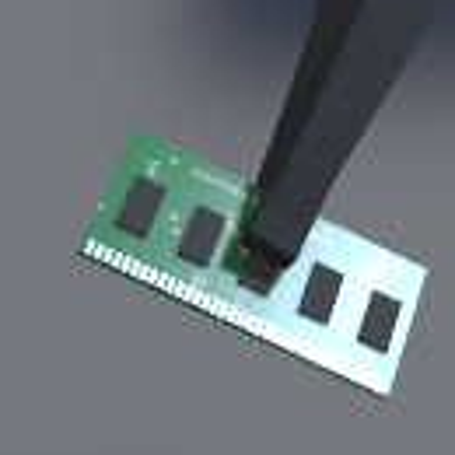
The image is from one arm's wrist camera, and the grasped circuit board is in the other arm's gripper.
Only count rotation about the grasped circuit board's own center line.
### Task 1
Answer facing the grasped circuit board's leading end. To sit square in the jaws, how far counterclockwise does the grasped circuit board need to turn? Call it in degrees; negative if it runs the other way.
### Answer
-5

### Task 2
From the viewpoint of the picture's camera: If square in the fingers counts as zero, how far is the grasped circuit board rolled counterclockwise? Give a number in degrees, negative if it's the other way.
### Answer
+5
